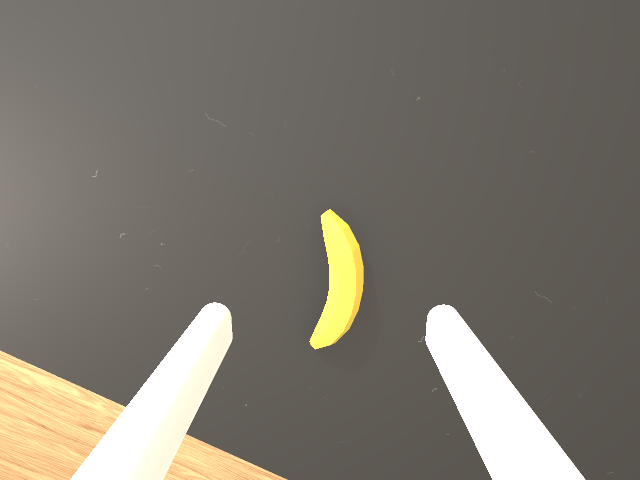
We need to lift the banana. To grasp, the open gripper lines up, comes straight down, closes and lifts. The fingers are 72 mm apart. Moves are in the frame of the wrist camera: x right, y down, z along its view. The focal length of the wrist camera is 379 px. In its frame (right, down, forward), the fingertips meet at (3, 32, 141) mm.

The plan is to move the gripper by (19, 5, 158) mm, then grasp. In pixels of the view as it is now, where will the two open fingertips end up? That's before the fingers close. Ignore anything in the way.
(303, 287) and (394, 288)

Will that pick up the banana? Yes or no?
Yes
